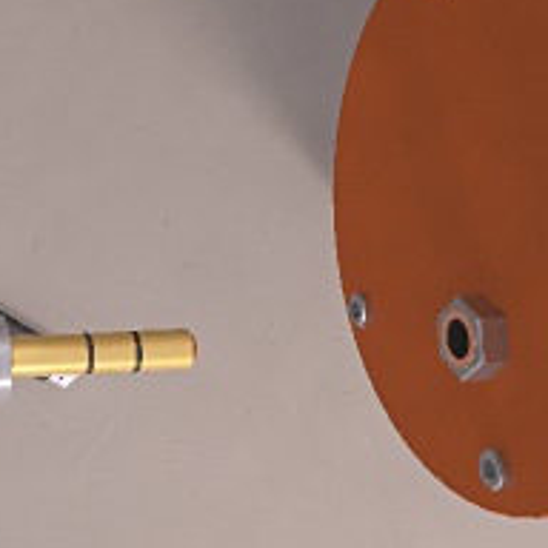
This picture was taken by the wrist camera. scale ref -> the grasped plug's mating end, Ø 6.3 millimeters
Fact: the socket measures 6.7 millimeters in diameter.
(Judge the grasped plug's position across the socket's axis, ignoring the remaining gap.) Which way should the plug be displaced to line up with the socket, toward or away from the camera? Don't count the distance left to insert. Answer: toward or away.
away

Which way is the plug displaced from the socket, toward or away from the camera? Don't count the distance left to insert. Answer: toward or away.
toward

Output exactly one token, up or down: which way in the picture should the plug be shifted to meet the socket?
down

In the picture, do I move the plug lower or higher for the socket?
Move it lower in the picture.
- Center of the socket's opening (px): (458, 338)
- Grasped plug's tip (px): (191, 348)
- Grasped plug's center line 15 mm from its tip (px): (98, 352)
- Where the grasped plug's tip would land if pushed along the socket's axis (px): (462, 329)
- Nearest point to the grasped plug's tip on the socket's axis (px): (189, 358)
